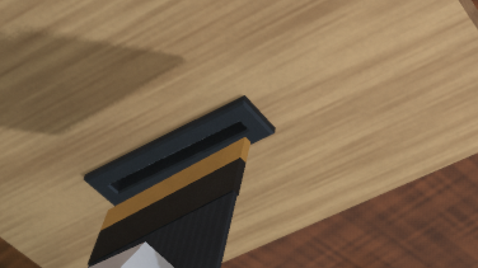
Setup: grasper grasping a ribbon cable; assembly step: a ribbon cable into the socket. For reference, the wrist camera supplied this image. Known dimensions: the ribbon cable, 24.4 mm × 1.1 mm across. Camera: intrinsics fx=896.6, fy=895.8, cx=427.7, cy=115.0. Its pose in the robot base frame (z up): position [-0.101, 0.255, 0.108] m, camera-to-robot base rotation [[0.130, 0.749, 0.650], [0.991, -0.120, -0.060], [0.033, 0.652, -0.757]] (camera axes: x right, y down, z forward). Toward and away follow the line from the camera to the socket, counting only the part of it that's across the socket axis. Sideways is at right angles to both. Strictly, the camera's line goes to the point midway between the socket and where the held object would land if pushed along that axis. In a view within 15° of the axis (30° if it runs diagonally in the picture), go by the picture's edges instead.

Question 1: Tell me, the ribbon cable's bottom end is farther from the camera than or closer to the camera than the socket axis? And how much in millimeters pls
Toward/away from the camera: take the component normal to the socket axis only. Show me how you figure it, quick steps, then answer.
Leading end at [177, 177], socket at [176, 158]
Gap along the axis ≈ 13.1 mm
Pushed straight in, it lands at [193, 113]
Its miss has a component of 47.6 px closer to the camera
Scale that way ≈ 4.89 px/mm
Offset = 47.6 / 4.89 = 9.7 mm
=> 9.7 mm closer
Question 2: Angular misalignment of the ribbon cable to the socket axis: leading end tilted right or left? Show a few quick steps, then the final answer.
Leading end at [177, 177]
10 mm back along its center line: [160, 231]
If it were straight, that would be at [162, 233]
The difference has a component of 2.9 px left
At about 8.22 px/mm, that's 2.9 / 8.22 = 0.4 mm
Its tail end leans asin(0.4 / 10) = 2° that way, so its leading end points right
=> Right
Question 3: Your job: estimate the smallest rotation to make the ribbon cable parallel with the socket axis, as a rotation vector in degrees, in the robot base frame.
[-1, 2, 0]
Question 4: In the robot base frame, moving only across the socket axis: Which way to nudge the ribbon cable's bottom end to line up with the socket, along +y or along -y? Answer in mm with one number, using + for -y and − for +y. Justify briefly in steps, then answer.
Move right ≈ -0.7 mm, along [0.46, 0.89, 0.00]
Move farther from the camera ≈ 9.7 mm, along [0.89, -0.46, 0.00]
y: -0.7 × 0.89 + 9.7 × -0.46 = -5.1 mm
=> 5.1
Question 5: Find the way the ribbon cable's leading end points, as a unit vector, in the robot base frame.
[0.04, 0.02, -1.00]
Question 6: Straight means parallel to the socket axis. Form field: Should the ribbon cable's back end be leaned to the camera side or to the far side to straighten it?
The back end should be leaned 2° to the far side.
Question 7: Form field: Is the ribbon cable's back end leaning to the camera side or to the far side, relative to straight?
The back end leans 2° to the camera side.
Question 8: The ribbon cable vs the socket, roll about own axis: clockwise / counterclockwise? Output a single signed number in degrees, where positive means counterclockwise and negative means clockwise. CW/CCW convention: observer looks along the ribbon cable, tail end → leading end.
3
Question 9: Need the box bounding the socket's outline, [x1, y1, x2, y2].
[109, 122, 247, 192]
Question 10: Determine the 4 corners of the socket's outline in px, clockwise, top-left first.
[109, 185], [239, 122], [247, 130], [117, 192]
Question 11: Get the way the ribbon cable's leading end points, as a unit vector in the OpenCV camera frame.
[-0.01, -0.62, 0.78]
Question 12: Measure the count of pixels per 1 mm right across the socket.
6.8
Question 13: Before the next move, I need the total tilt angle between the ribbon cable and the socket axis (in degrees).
3
